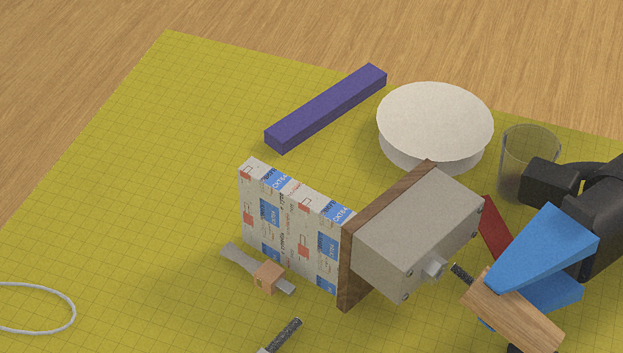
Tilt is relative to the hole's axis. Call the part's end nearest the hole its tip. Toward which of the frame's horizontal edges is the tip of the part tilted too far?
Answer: Toward the top edge

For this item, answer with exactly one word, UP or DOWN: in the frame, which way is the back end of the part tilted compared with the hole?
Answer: DOWN

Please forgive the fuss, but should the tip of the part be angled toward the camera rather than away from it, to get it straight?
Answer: No

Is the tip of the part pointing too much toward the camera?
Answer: Yes

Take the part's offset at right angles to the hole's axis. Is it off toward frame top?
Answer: Yes

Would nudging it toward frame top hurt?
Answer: Yes
